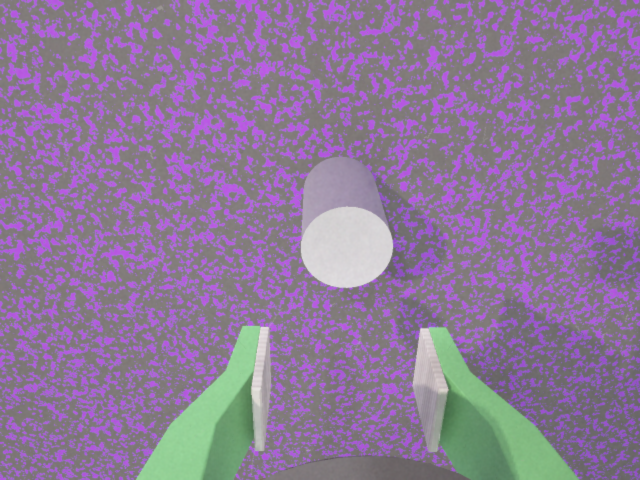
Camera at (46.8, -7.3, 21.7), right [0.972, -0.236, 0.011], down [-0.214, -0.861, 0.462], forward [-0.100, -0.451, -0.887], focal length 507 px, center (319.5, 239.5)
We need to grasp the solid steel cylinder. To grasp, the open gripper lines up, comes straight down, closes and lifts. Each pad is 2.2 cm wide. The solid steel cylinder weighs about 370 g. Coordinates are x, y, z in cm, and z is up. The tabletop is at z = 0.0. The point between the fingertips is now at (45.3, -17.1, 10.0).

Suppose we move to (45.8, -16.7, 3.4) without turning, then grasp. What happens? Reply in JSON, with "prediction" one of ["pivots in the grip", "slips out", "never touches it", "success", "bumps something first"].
{"prediction": "success"}

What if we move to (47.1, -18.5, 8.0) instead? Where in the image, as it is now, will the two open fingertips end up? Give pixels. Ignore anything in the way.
(336, 336) and (463, 337)

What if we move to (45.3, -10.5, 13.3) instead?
(150, 195) and (392, 198)
